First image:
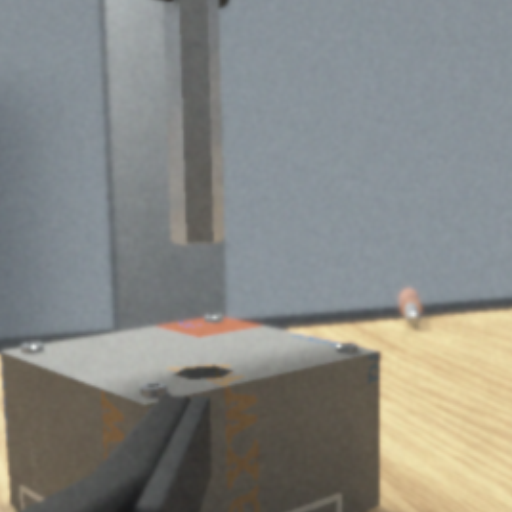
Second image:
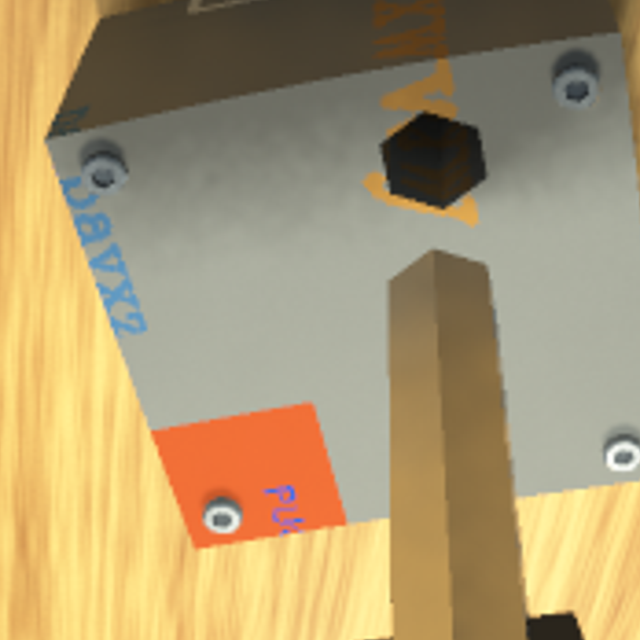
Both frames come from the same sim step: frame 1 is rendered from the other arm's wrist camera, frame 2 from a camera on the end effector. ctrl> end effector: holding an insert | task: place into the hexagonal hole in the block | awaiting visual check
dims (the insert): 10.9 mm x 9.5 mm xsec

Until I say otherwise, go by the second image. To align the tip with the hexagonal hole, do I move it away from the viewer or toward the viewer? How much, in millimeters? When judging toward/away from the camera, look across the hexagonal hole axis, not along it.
0.6 mm toward
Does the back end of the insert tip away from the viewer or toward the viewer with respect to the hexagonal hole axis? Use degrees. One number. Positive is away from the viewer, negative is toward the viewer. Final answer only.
0
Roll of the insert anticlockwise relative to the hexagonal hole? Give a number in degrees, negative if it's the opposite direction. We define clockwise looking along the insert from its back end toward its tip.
0
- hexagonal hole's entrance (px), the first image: [203, 372]
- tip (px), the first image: [197, 242]
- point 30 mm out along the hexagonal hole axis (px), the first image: [199, 229]
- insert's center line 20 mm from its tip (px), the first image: [195, 143]
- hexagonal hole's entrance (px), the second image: [433, 161]
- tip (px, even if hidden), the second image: [442, 293]
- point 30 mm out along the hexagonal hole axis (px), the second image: [441, 302]
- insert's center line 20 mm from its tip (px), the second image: [449, 415]
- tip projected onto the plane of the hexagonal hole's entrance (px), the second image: [435, 166]
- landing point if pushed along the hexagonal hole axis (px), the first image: [201, 371]
